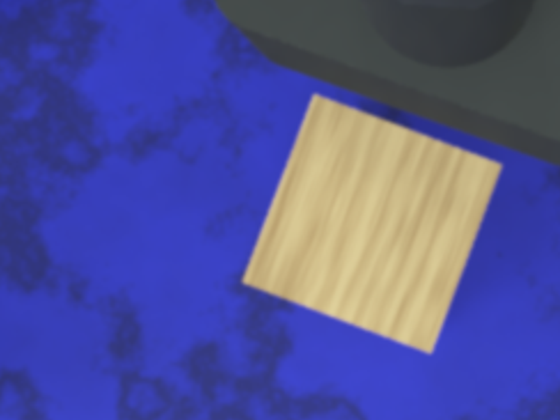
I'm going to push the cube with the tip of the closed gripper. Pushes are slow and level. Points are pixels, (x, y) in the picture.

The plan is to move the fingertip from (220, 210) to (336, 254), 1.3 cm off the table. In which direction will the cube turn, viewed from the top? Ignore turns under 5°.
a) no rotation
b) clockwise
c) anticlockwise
c

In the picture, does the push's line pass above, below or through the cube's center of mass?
Below it

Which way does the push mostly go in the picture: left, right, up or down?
right
